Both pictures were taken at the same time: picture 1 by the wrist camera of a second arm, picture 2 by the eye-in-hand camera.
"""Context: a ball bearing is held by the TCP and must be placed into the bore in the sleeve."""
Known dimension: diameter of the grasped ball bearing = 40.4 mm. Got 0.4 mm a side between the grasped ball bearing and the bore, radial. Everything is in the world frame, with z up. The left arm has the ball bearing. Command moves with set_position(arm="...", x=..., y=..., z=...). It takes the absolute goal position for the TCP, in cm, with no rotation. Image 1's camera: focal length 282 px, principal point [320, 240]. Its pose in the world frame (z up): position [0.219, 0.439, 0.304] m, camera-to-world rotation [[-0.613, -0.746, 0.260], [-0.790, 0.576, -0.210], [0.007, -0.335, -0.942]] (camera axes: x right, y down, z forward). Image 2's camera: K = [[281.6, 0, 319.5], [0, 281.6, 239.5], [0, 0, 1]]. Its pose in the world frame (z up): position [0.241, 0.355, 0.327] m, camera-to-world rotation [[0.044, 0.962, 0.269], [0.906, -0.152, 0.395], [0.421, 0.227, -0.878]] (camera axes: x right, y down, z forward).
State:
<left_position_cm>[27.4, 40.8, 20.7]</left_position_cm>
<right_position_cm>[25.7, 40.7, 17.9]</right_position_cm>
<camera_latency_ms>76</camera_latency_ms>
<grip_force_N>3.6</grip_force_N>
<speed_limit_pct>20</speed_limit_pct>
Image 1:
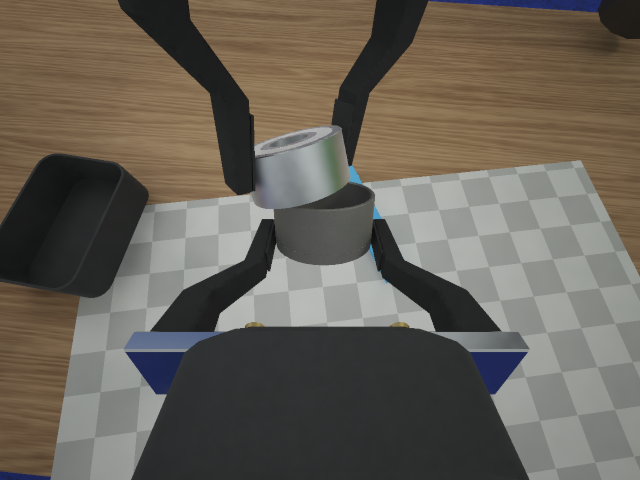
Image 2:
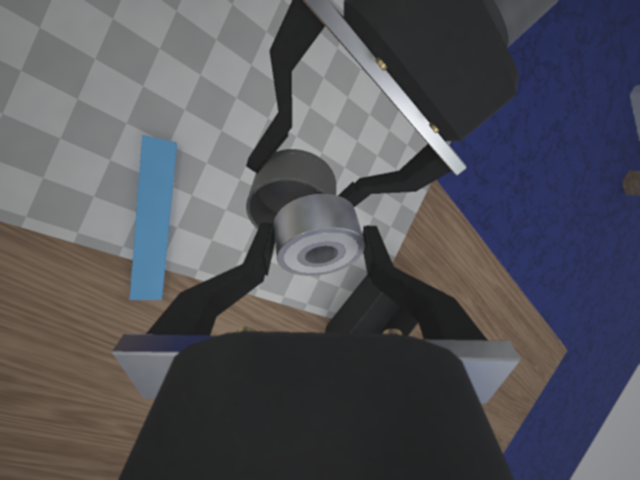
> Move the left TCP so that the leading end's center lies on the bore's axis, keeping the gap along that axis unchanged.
set_position(arm="left", x=27.3, y=39.7, z=20.1)

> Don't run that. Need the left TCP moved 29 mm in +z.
set_position(arm="left", x=27.4, y=40.8, z=23.6)
